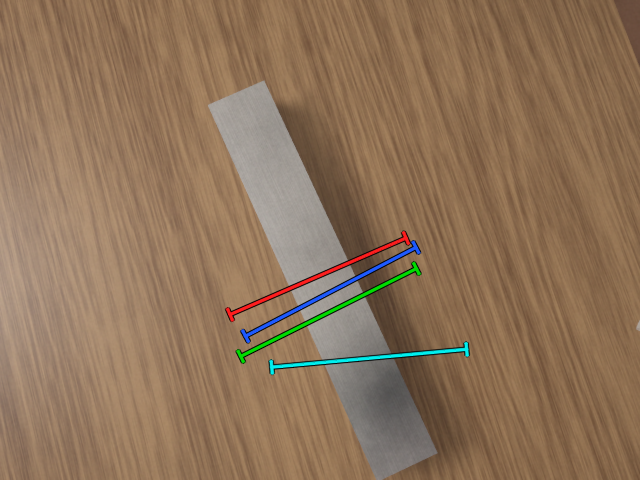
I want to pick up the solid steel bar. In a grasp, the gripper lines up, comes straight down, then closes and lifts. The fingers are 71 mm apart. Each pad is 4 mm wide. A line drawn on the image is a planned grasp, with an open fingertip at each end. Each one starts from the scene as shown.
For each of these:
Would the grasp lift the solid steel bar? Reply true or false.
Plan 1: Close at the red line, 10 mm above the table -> true
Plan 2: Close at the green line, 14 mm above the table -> true
